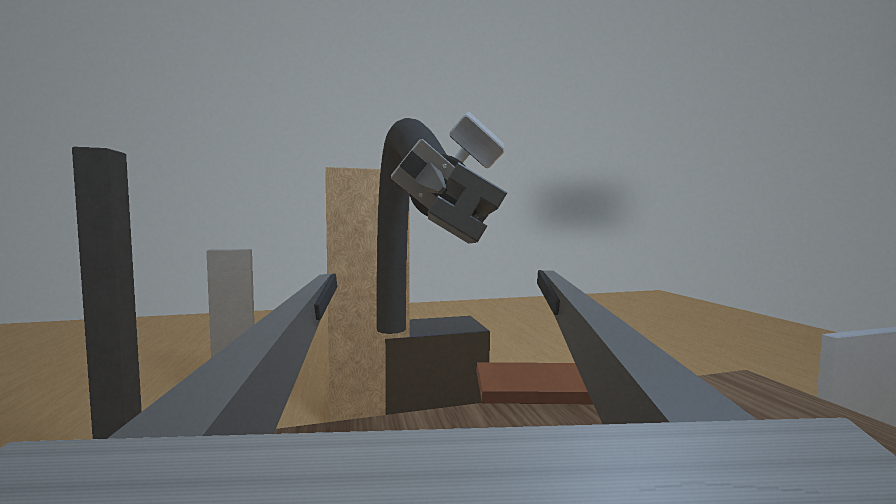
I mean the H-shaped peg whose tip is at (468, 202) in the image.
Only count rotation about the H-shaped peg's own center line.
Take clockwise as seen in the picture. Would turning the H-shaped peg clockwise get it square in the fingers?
yes

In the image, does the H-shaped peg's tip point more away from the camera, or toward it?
toward

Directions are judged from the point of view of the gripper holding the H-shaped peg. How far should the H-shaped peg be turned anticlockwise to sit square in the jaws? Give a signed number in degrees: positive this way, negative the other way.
7
